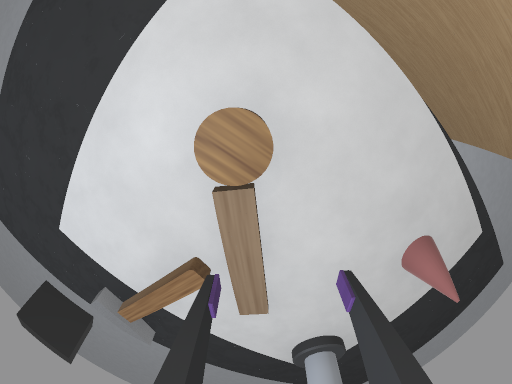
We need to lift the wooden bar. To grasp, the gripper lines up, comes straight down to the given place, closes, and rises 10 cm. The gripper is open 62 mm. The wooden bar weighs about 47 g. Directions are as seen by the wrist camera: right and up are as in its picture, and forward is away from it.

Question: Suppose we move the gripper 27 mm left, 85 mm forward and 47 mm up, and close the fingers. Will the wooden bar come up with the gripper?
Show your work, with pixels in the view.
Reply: Open fingertips: [204, 190] and [274, 189]
Their height above the table: 5 mm
Way in: clear.
The fingers overlap it by 9 mm from their tips.
Width at the pads: 35 mm
Once gripped, the pads press on it head-on.
Weight: about 47 g
Center of mass: [245, 261], 78 mm horizontally from the middle of where it's gripped
The pads can hold that.
Answer: Yes

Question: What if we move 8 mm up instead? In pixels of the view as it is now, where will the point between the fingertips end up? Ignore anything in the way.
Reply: [280, 267]

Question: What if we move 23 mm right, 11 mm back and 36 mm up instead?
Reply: [333, 213]

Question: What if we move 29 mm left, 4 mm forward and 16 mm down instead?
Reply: [226, 303]

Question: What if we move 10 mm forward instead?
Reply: [278, 274]
